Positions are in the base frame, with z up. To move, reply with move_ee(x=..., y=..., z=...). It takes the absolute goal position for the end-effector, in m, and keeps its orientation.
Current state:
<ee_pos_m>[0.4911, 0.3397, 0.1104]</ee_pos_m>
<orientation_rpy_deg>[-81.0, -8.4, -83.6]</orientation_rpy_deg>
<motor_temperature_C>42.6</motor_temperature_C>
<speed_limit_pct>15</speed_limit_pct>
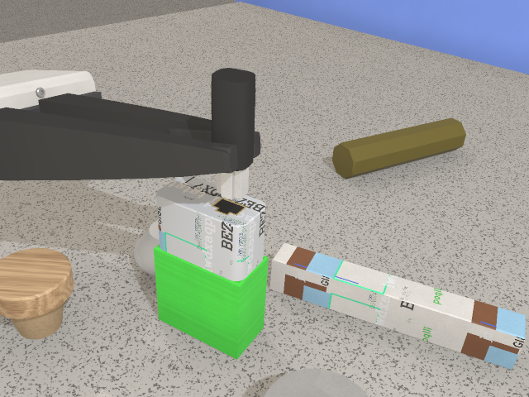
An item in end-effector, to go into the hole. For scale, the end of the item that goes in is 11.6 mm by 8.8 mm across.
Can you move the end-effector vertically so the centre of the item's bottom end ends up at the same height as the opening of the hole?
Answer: move_ee(x=0.4911, y=0.3397, z=0.1003)

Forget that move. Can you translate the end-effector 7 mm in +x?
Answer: move_ee(x=0.4981, y=0.3397, z=0.1104)
